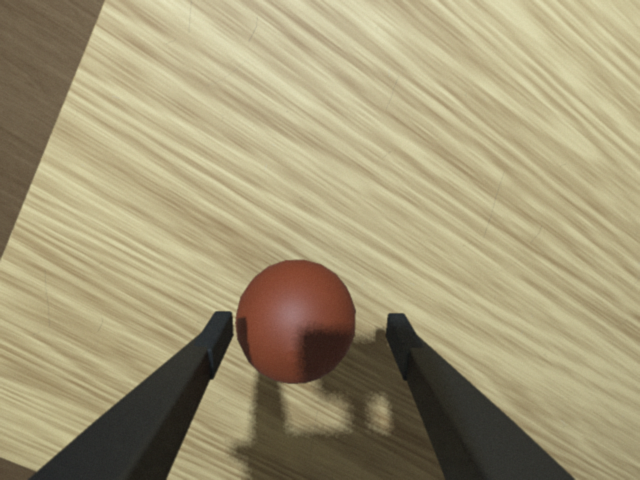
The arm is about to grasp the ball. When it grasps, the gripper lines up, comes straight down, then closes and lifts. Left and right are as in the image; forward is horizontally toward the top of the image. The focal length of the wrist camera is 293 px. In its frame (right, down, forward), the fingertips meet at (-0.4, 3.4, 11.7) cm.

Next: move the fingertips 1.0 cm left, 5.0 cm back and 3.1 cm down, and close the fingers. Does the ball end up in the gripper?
No.
